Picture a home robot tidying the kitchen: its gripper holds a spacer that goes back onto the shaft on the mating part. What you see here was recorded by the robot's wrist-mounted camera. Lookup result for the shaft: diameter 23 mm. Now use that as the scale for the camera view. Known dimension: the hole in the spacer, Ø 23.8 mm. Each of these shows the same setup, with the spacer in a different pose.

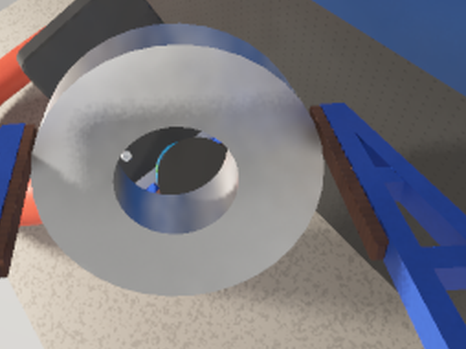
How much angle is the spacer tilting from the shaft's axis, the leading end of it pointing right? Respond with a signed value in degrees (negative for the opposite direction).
-2
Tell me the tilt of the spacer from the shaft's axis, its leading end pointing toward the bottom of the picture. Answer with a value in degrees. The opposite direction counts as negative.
-31
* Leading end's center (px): (171, 147)
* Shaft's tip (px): (198, 178)
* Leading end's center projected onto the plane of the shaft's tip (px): (168, 150)

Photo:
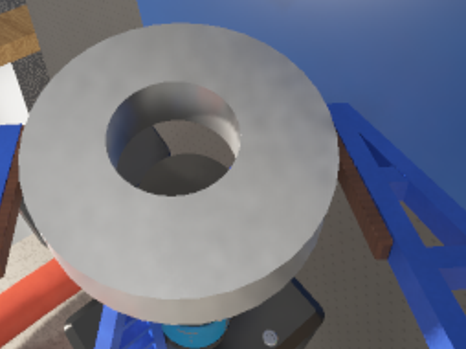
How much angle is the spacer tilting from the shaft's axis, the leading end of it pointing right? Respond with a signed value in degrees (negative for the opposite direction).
+2
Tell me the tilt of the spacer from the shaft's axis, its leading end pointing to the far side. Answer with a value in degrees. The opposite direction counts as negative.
-2
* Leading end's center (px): (176, 170)
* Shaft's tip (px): (189, 200)
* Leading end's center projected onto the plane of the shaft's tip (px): (178, 200)
